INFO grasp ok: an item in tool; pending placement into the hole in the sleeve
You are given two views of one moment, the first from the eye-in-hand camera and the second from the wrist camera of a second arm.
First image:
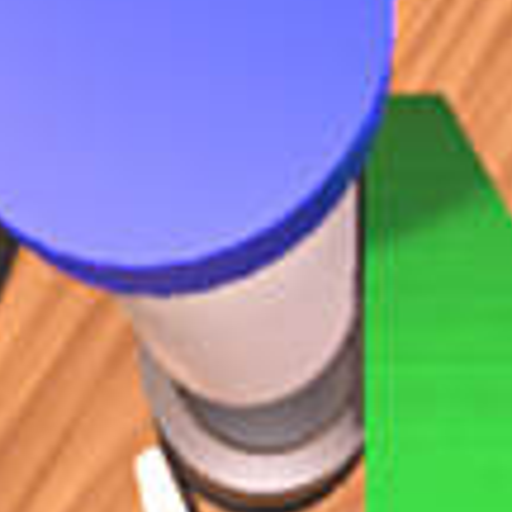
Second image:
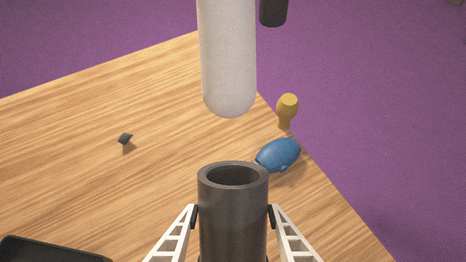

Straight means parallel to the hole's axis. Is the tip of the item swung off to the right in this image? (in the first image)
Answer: Yes.
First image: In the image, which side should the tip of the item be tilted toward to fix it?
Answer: Left
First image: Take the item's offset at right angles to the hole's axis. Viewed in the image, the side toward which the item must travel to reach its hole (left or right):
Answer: Right
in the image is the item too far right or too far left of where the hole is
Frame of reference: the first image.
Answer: too far left
